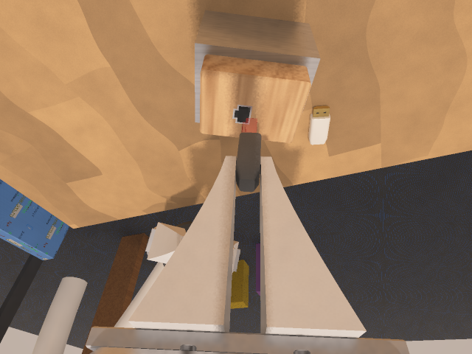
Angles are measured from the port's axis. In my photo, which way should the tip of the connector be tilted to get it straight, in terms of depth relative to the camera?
Away from the camera
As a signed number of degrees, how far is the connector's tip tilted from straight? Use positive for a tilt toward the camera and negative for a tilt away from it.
+3°
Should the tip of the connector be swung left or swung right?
It should be swung left.
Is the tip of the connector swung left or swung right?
It's swung right.
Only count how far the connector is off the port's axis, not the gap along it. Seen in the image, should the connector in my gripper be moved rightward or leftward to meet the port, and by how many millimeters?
Leftward, 5 mm
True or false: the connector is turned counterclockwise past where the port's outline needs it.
True
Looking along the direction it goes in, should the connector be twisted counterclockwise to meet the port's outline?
No.
